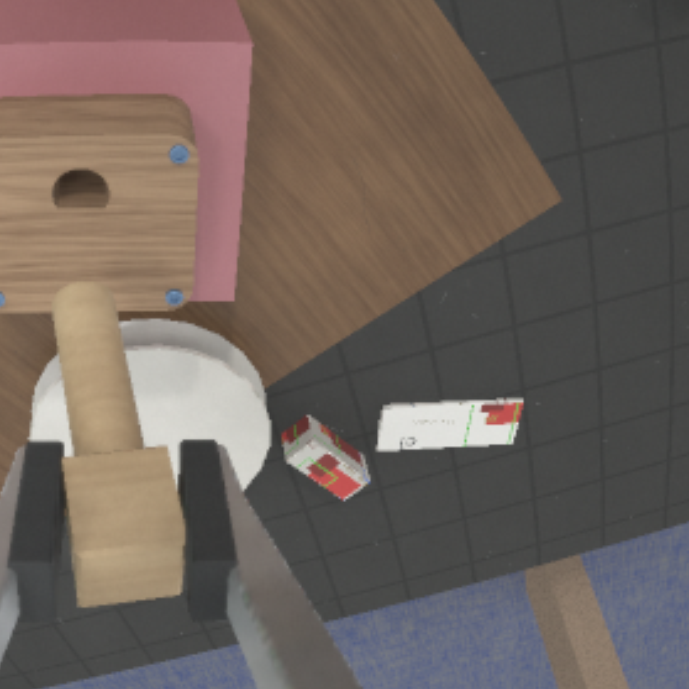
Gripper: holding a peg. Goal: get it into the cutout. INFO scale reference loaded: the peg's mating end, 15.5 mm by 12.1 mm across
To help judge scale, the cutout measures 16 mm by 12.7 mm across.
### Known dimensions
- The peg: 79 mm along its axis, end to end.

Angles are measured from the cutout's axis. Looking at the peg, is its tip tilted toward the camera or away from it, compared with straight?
toward

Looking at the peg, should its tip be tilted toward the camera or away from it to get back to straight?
away

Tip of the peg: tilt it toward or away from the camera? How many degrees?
Away, 9°

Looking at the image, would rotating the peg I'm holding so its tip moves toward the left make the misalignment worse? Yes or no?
Yes

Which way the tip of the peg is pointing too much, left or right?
It points too much to the left.

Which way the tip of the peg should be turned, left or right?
It should be turned to the right.

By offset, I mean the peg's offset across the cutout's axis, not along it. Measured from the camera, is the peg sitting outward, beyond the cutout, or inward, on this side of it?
Outward

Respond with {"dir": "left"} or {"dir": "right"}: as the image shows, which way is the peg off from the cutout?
{"dir": "right"}

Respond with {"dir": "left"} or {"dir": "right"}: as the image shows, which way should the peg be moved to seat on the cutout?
{"dir": "left"}
